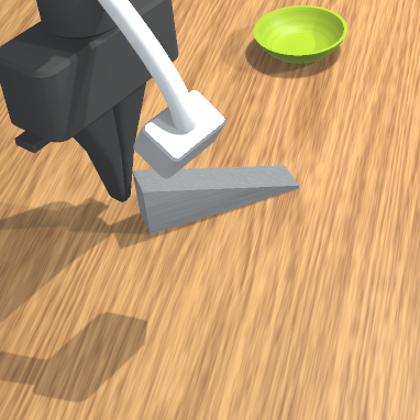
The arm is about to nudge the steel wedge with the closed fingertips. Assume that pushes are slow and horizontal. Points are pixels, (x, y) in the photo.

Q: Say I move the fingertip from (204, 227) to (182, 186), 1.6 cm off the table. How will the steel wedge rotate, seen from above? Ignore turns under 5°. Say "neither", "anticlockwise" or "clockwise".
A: clockwise
